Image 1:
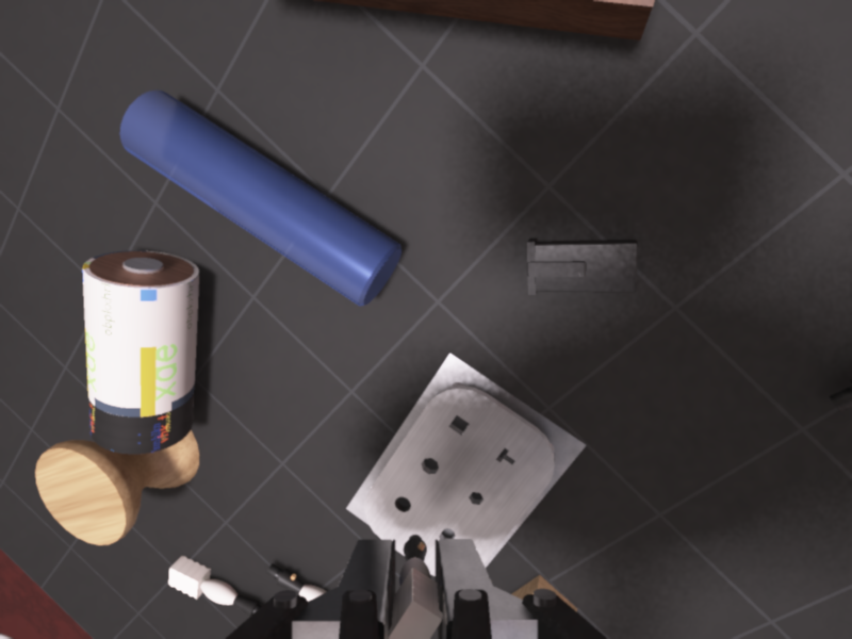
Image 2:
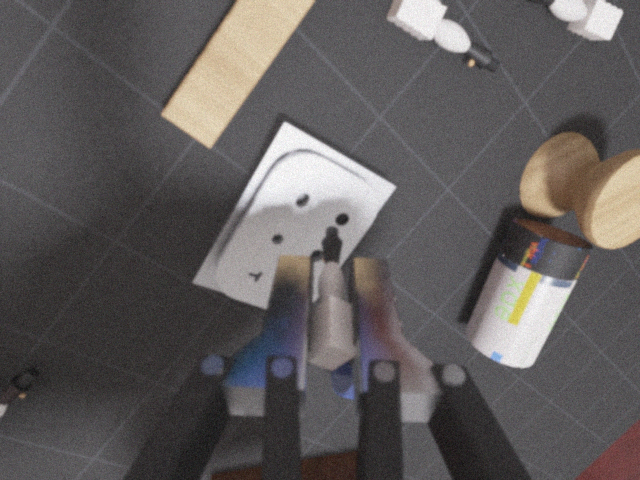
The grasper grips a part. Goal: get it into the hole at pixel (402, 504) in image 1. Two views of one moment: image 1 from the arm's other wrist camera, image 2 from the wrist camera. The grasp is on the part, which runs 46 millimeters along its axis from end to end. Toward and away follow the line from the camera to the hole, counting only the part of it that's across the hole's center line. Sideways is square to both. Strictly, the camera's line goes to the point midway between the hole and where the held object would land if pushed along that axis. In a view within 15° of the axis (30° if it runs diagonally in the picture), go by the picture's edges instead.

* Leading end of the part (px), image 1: (415, 541)
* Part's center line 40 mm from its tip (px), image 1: (415, 613)
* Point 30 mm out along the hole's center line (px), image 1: (371, 564)
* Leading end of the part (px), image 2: (332, 230)
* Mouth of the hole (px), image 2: (342, 219)
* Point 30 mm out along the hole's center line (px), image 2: (370, 266)
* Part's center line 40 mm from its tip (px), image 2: (331, 336)
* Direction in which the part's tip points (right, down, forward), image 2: [0.03, -0.70, 0.71]
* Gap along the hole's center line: 12.6 mm
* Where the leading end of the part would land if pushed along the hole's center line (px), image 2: (322, 212)
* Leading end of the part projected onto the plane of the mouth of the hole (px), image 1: (425, 517)
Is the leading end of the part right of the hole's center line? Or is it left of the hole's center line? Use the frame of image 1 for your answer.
Right
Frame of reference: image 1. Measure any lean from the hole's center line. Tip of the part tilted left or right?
Left
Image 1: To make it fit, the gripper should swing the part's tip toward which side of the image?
Right
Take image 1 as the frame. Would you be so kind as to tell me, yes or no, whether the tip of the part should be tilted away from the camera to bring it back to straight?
No
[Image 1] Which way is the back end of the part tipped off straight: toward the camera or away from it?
The back end is tipped toward the camera.
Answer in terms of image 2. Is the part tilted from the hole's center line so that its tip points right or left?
Right
